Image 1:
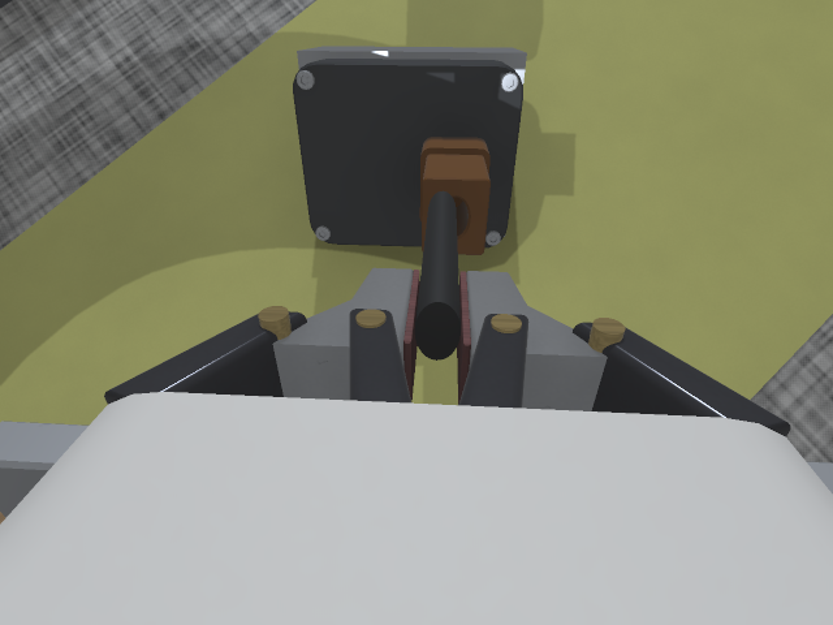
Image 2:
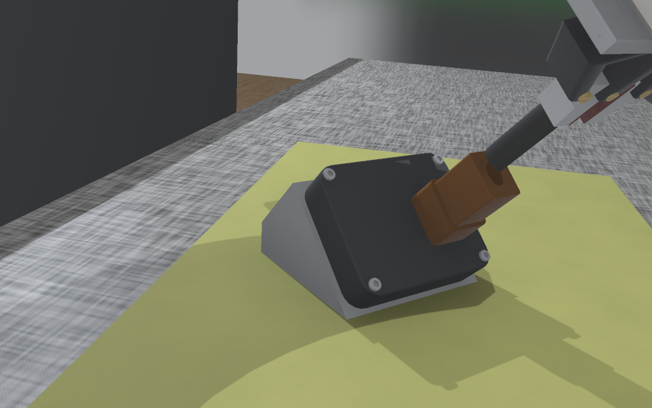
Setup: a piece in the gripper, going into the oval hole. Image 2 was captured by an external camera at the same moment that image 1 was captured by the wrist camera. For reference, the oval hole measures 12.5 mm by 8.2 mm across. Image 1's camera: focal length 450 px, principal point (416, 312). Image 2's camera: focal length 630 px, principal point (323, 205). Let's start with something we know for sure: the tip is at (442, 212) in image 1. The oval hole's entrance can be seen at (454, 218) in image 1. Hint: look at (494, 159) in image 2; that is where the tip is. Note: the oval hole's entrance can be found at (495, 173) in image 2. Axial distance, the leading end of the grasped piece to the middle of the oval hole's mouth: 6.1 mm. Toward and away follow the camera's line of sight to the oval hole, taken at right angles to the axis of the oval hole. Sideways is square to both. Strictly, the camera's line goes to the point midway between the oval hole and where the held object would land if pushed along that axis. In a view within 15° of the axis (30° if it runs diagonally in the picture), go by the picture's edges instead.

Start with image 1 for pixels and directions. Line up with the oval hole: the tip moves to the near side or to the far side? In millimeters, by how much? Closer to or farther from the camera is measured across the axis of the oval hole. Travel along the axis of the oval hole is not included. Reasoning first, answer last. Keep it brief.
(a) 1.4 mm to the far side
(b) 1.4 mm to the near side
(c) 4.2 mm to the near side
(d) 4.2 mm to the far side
Image 1: tip at (442, 212), oval hole at (454, 218)
Image 2: tip at (494, 159), oval hole at (495, 173)
Let g be the gap along the axis, d the offset away from image 1's camera, and s the offset to the right in image 1
s ≈ -3.6 mm
In image 1 it looks -1.8 mm out along the axis: 0.36 g + 0.93 d + 0.03 s = -1.8
In image 2 it looks 3.4 mm out along the axis: 0.79 g - 0.18 d + 0.59 s = 3.4
Solving: g = 6.0 mm, d = -4.2 mm
Answer: d

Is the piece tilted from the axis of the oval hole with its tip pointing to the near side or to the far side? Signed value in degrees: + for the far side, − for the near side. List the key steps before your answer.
If it were straight, the piece would be seen about 20° from end-on
It's seen about 20° from end-on
Its rear end leans 20 - 20 = 0°
Answer: 0

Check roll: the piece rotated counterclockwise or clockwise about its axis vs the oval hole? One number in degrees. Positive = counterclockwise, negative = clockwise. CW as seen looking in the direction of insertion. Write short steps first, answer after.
Across its tip, its midline runs from (428, 212) to (456, 212)
Matched to the oval hole, that would run from (428, 212) to (456, 212)
So it's rolled about 0°
Answer: 0

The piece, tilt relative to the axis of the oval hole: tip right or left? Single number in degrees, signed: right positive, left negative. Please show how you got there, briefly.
Tip at (442, 212)
50 mm back along its center line: (438, 305)
If it were straight, that would be at (438, 305)
The difference has a component of 0.0 px left
At about 5.32 px/mm, that's 0.0 / 5.32 = 0.0 mm
Its rear end leans asin(0.0 / 50) = 0° that way
Answer: 0

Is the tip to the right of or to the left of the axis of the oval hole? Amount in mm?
3.6 mm left

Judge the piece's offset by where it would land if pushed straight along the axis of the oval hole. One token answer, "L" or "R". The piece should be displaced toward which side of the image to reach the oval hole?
R
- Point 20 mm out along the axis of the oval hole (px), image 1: (455, 246)
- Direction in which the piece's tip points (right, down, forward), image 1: [0.06, -0.54, 0.84]
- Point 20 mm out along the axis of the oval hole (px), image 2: (525, 149)
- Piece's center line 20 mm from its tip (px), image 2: (524, 134)
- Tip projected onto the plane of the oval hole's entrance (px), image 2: (485, 166)
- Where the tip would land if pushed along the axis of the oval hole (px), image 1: (442, 205)

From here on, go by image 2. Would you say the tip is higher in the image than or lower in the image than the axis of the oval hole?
Higher

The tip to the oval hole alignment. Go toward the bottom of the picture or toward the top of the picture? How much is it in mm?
5.1 mm down
